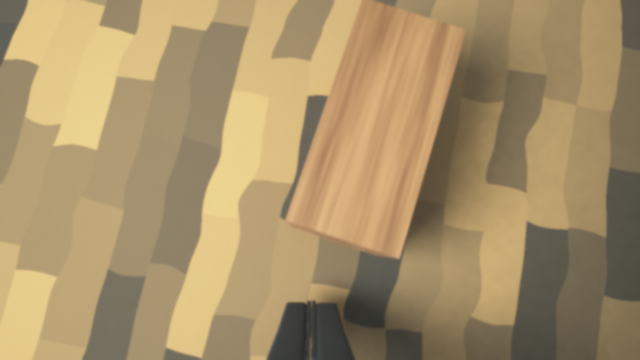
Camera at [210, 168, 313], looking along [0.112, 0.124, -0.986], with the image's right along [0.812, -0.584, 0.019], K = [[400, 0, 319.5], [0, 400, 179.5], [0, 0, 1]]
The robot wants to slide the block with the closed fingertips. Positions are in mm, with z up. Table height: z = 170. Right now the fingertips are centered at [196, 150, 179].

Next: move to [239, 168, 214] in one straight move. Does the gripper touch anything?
Yes

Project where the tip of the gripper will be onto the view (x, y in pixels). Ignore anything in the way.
[405, 181]

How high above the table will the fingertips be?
44 mm
